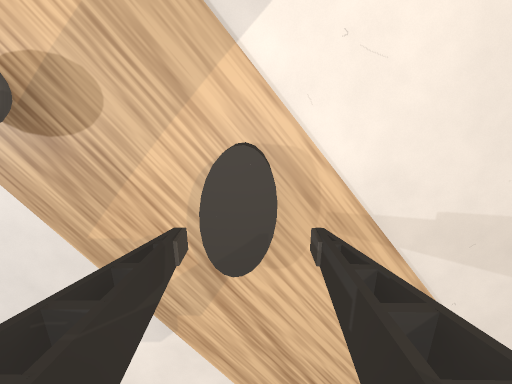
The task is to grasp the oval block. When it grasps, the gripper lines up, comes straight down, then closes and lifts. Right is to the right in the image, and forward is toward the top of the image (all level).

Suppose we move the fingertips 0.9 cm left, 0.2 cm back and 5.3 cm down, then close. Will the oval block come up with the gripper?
Yes

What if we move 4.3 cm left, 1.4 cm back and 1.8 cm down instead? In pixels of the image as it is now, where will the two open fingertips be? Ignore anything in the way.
(131, 244) and (236, 245)
